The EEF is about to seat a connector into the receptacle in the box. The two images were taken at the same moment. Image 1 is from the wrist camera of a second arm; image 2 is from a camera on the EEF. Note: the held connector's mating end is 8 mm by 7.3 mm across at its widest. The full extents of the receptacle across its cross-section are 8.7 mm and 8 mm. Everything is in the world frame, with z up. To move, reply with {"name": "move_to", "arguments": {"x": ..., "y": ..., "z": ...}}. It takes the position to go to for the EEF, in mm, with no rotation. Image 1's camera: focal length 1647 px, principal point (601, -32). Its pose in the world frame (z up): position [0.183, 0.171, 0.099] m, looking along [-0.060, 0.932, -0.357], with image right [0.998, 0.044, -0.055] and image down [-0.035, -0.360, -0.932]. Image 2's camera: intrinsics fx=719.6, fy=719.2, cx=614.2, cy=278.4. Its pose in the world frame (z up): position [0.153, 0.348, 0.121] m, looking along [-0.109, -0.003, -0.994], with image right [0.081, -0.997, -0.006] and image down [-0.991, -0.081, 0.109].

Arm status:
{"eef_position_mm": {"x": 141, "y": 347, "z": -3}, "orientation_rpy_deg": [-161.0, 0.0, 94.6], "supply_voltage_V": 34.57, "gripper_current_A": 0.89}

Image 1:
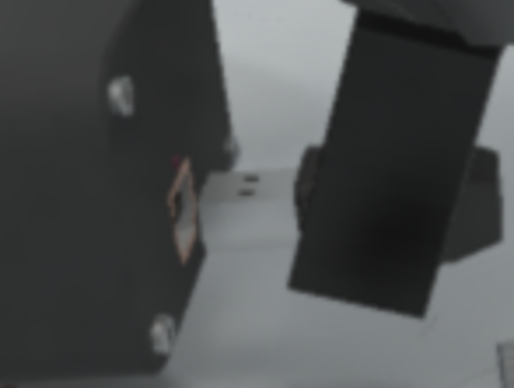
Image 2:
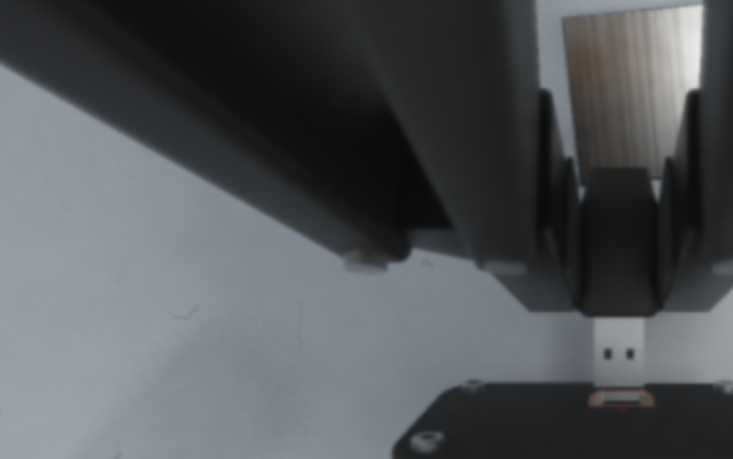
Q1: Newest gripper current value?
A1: 0.89 A

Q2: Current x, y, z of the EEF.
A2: {"x": 141, "y": 347, "z": -3}

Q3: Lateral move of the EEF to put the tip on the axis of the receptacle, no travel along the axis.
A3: {"name": "move_to", "arguments": {"x": 141, "y": 347, "z": -2}}
